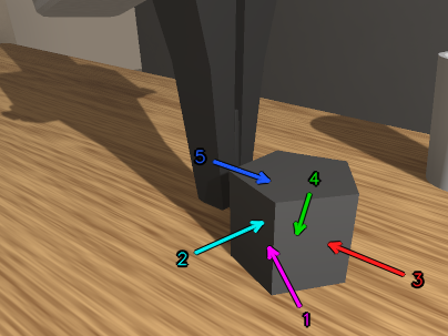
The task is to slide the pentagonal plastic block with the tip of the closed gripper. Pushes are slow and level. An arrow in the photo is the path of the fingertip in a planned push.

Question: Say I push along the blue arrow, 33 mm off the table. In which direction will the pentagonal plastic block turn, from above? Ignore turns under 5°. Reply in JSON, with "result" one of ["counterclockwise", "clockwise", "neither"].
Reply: {"result": "neither"}
